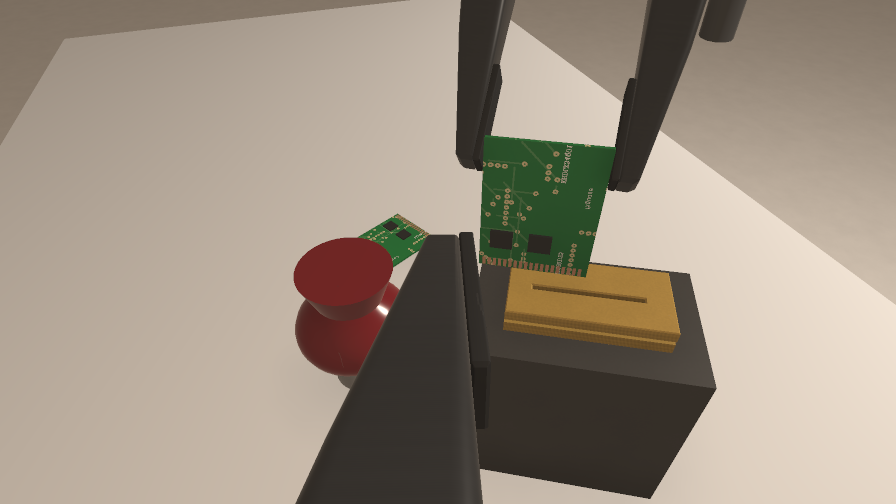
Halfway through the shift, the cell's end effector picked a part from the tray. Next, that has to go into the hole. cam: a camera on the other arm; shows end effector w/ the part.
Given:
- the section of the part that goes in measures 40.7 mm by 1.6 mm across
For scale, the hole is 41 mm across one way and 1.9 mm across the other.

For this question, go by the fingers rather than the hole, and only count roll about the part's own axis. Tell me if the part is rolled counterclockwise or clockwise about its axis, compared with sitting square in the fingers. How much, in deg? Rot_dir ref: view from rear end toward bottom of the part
counterclockwise, 4.6 degrees
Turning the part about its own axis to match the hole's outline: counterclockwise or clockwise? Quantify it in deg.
counterclockwise, 1.1 degrees
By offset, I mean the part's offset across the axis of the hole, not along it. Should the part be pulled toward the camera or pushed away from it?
pulled
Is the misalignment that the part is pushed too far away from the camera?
Yes
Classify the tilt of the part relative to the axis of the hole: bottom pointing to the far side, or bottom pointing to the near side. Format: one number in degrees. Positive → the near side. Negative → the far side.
0.0
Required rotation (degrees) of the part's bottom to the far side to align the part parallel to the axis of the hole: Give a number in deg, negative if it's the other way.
0.0
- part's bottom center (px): [531, 269]
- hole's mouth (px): [588, 293]
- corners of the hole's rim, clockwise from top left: [532, 284], [645, 298], [645, 302], [532, 288]
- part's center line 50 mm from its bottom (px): [547, 155]
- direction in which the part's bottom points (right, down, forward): [0.01, 0.75, 0.67]
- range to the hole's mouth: 19.7 cm
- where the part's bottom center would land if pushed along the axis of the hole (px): [530, 273]
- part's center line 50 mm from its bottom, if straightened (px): [547, 155]
